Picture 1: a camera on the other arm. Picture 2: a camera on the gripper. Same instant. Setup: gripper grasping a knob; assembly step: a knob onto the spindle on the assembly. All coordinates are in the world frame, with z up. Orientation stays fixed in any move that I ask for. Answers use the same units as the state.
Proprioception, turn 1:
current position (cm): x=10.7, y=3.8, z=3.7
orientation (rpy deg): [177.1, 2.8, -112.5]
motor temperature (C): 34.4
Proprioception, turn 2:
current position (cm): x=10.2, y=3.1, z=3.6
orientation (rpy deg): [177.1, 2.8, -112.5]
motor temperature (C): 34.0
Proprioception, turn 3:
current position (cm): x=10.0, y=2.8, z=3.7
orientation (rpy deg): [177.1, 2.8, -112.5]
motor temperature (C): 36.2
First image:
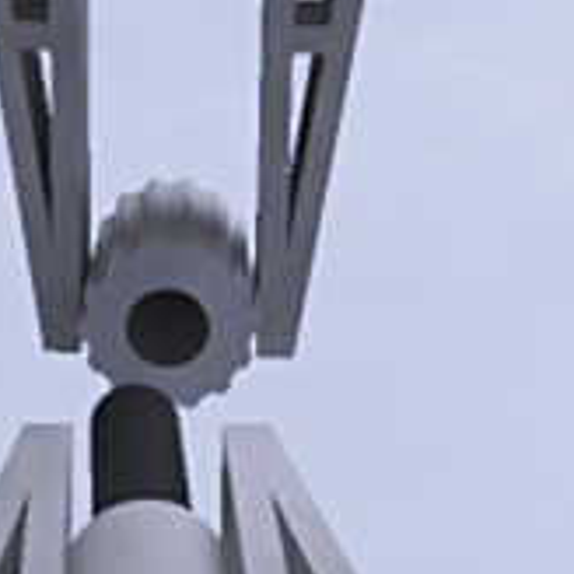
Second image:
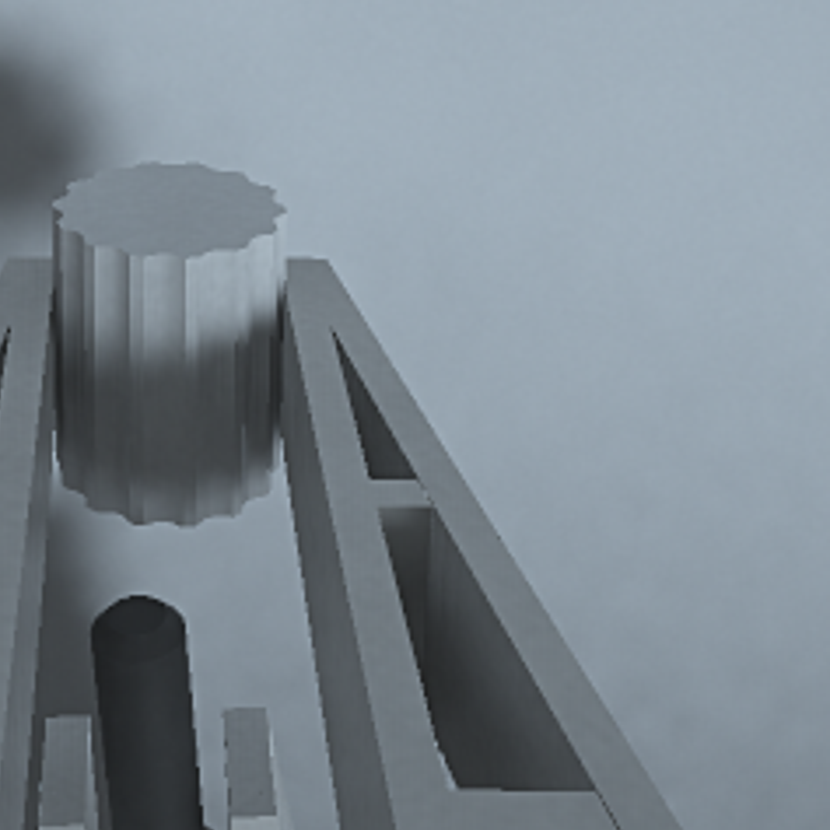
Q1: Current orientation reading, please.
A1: [177.1, 2.8, -112.5]
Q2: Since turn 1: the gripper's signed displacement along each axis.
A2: x=-0.7, y=-1.0, z=0.0
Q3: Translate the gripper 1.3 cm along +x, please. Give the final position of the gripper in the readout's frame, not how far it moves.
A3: x=11.3, y=2.8, z=3.7
